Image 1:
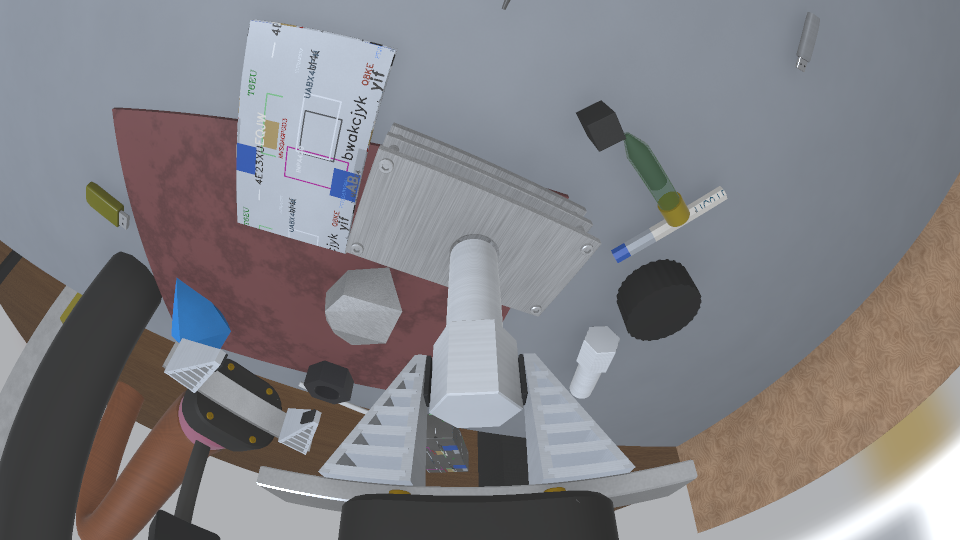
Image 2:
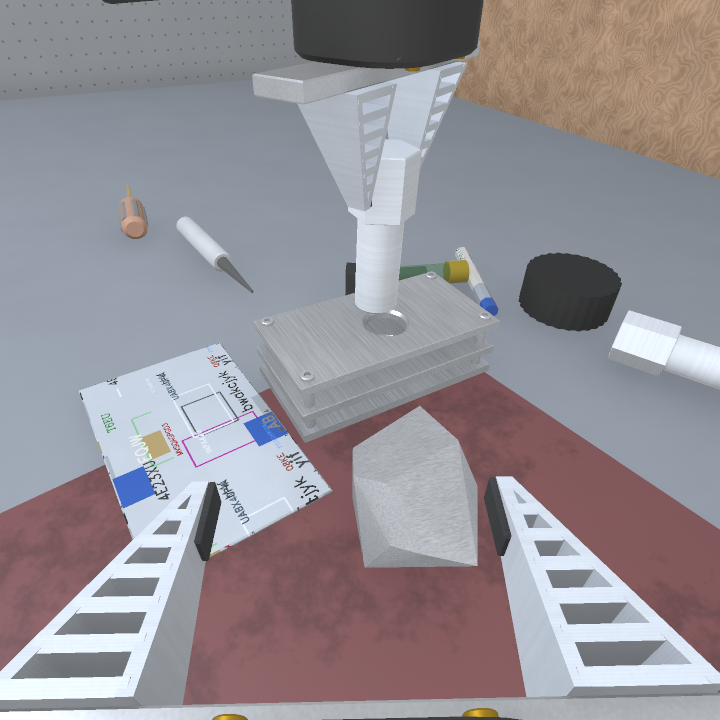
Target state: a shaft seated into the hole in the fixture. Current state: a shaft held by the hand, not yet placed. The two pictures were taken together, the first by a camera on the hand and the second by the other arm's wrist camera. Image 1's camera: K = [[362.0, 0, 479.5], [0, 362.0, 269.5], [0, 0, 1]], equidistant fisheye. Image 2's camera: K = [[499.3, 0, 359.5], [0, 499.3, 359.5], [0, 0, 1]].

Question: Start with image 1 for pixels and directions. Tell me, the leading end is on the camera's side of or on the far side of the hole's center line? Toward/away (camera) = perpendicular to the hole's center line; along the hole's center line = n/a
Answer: camera's side

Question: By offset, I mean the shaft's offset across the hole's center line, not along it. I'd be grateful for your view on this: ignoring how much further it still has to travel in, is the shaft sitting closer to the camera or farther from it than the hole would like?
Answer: closer
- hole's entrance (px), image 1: (474, 254)
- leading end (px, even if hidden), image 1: (473, 254)
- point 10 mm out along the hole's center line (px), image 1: (474, 268)
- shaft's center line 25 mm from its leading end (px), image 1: (474, 295)
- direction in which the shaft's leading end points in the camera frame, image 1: [-0.02, -0.68, 0.74]
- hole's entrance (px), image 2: (385, 322)
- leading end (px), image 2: (375, 304)
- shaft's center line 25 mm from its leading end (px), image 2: (378, 259)
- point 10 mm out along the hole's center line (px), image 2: (386, 305)
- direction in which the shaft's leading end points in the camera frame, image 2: [-0.04, 0.77, 0.64]
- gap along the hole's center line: 8.1 mm
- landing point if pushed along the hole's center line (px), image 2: (374, 318)
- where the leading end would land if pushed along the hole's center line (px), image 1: (473, 243)
